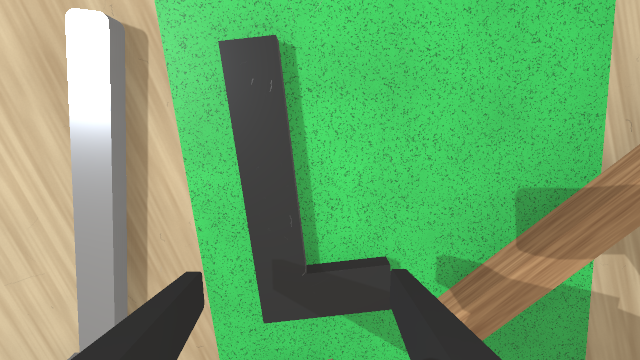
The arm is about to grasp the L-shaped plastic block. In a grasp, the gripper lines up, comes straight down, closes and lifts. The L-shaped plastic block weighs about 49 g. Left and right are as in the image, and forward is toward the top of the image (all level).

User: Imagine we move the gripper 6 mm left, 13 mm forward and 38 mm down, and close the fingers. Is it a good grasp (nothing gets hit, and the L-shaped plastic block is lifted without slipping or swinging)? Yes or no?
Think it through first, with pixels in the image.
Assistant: Open fingertips: (216, 227) and (362, 226)
Their height above the table: 7 mm
Way in: clear.
The fingers overlap it by 3 mm from their tips.
Width at the pads: 28 mm
Once gripped, the pads press on it about 5° from head-on.
Weight: about 49 g
Center of mass: (290, 214), 11 mm horizontally from the middle of where it's gripped
The pads can hold that.
Answer: Yes
